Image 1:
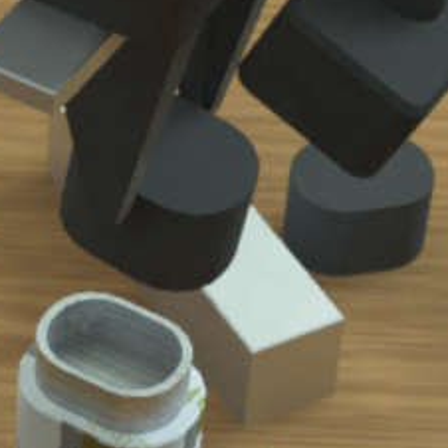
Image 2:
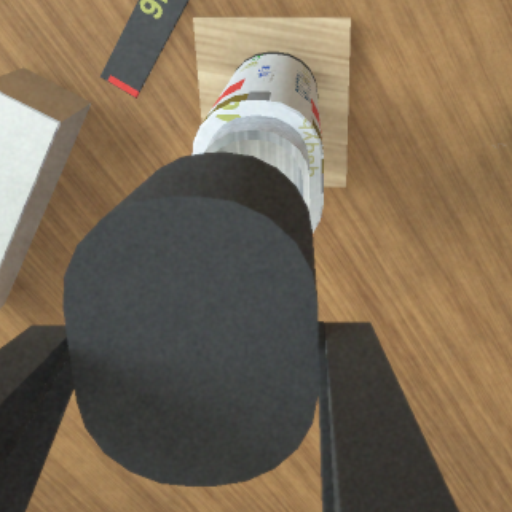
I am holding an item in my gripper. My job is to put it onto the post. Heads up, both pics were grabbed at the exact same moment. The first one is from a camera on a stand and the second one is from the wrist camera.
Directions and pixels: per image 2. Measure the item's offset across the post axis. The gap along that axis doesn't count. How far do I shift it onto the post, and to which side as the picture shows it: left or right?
2.9 mm to the right
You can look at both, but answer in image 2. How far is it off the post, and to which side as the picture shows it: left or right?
2.9 mm to the left
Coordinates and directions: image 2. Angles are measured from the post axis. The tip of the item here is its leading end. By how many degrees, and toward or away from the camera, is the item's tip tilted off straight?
7.5 degrees, away from the camera.
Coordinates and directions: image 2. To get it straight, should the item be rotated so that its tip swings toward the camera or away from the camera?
Toward the camera
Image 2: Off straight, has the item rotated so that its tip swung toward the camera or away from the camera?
Away from the camera
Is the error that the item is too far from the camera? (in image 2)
No
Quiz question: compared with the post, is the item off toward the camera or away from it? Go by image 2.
Toward it
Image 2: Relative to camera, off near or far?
Near
